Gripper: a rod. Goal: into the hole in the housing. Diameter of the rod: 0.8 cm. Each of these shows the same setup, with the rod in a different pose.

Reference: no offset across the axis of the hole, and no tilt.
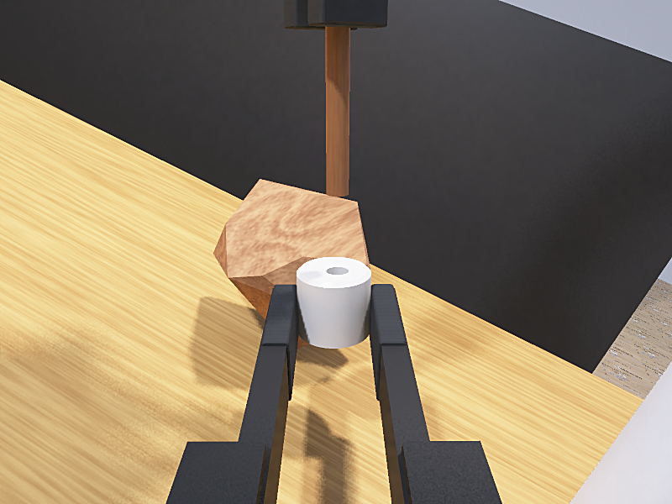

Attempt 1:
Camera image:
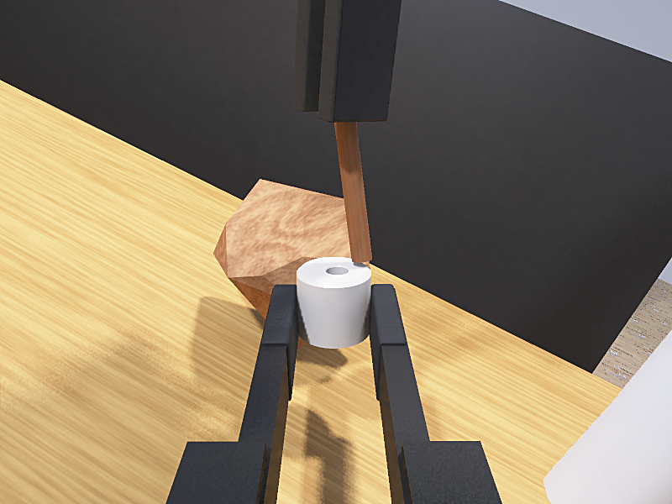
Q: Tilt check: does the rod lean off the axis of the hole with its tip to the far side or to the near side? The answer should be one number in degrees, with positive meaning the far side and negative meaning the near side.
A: -6
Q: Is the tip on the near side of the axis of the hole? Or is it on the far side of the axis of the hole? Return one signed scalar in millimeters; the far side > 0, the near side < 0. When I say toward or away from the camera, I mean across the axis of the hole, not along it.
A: 5.8
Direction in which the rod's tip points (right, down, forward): [0.13, 0.96, 0.25]

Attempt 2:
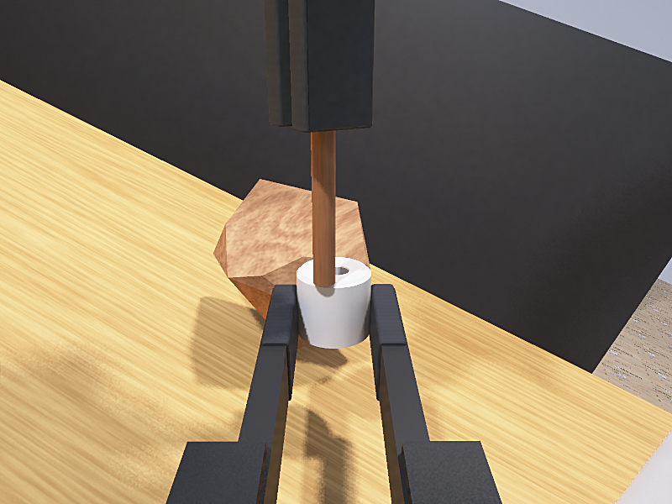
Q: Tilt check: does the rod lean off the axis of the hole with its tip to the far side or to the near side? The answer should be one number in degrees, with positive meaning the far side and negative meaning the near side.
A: 0
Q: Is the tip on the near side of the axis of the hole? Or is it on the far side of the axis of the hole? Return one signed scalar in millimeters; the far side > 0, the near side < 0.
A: -11.6
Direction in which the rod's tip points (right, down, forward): [0.00, 0.94, 0.35]

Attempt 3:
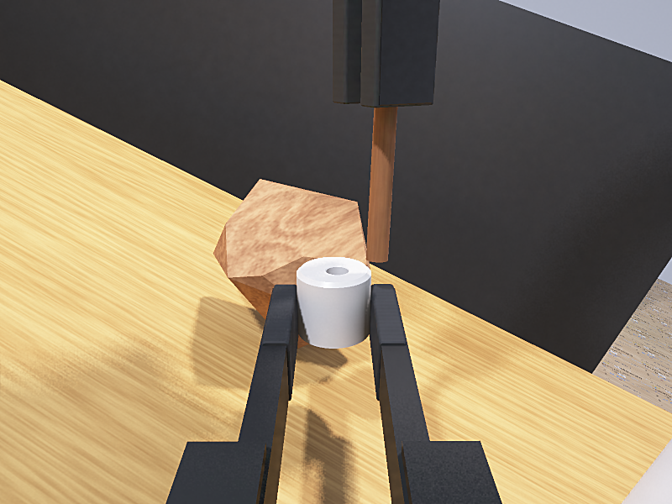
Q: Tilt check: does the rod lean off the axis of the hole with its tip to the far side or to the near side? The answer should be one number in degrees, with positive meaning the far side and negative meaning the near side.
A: -7
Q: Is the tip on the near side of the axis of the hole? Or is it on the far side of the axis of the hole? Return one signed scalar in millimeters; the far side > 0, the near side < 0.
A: -4.6
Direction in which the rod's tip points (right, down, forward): [-0.04, 0.97, 0.23]

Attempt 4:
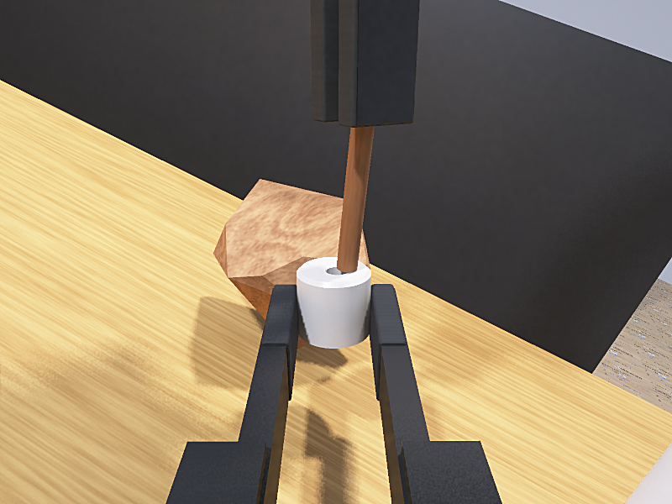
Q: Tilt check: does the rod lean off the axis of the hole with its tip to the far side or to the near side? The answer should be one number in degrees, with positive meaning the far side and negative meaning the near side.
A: 3
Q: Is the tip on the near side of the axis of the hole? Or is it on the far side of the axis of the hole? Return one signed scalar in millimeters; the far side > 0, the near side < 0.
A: 0.2
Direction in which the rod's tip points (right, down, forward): [-0.09, 0.92, 0.39]

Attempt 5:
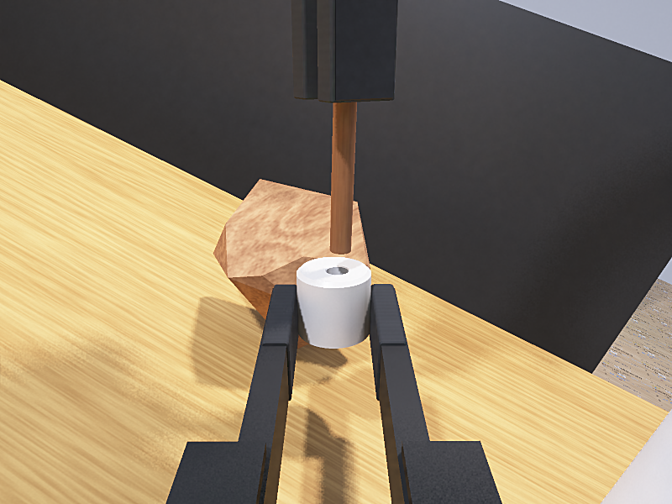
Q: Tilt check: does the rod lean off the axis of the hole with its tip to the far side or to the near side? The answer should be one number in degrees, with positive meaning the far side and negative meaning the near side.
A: 3
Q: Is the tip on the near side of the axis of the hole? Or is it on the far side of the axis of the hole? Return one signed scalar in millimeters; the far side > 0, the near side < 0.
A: 0.7
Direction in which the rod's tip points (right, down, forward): [-0.03, 0.92, 0.39]

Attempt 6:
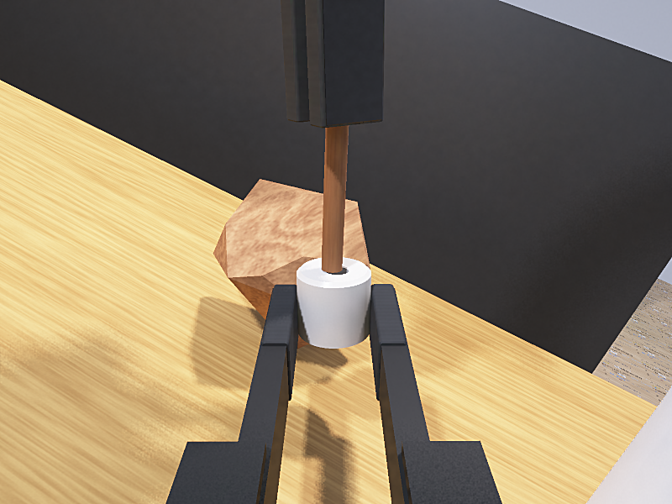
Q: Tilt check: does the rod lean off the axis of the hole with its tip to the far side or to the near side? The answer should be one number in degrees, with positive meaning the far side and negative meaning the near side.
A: -1
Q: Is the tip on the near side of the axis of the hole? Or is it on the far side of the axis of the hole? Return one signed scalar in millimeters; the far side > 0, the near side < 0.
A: 0.4
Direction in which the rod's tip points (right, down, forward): [-0.04, 0.95, 0.32]

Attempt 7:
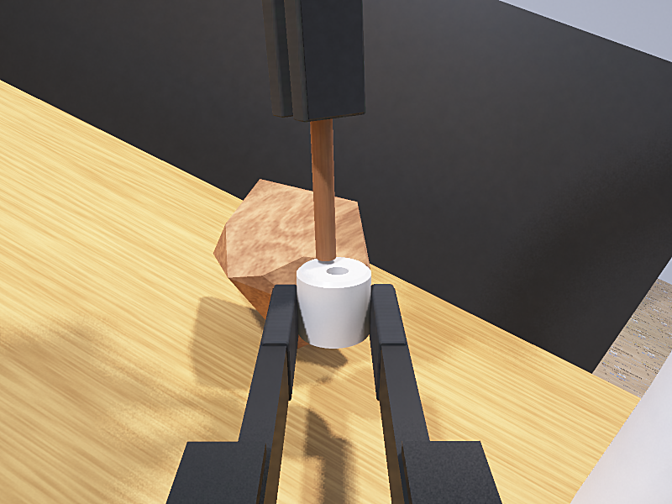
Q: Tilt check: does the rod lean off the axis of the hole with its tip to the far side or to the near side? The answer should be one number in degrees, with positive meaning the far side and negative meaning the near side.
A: 2
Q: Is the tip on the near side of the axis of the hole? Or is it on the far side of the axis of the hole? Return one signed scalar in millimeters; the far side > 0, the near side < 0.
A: 8.7
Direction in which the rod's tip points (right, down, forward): [0.03, 0.92, 0.38]
